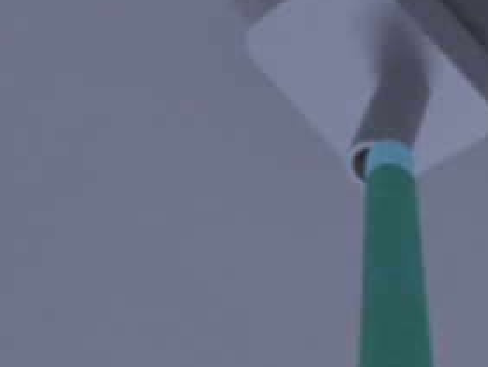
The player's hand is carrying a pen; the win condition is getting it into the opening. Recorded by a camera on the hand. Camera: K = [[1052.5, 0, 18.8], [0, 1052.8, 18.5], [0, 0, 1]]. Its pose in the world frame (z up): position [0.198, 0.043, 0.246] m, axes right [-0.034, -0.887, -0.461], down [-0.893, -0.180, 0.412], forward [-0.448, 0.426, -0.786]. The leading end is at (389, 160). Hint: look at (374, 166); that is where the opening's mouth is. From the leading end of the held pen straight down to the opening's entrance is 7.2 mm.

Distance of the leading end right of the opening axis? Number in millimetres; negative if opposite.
+2.1
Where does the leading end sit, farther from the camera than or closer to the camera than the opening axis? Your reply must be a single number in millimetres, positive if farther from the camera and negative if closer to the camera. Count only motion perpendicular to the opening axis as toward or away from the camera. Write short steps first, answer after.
Leading end at (389, 160), opening at (374, 166)
Gap along the axis ≈ 7.2 mm
Pushed straight in, it lands at (397, 140)
Its miss has a component of 32.5 px closer to the camera
Scale that way ≈ 4.4 px/mm
Offset = 32.5 / 4.4 = 7.4 mm
Answer: -7.4
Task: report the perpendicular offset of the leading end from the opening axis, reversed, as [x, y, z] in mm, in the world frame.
[-7.0, 3.3, 0.0]
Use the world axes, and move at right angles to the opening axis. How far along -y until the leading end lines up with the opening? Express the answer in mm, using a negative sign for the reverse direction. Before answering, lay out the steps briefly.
Move right ≈ -2.1 mm, along [-0.16, -0.99, 0.00]
Move farther from the camera ≈ 7.4 mm, along [-0.99, 0.16, 0.00]
y: -2.1 × -0.99 + 7.4 × 0.16 = 3.3 mm
Answer: -3.3
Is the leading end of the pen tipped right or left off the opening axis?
left
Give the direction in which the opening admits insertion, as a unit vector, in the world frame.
[0.00, 0.00, -1.00]
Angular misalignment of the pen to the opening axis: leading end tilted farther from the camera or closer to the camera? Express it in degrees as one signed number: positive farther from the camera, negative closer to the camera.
+16
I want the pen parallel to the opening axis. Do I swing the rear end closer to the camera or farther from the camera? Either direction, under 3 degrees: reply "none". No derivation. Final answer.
farther
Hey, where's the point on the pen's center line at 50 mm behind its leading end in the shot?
(393, 272)
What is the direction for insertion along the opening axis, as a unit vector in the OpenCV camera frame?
[0.46, -0.41, 0.79]
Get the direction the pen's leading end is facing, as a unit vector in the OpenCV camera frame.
[0.32, -0.19, 0.93]
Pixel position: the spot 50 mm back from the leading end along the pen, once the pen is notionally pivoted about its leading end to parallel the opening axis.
(326, 337)
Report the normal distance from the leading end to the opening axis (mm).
7.7 mm
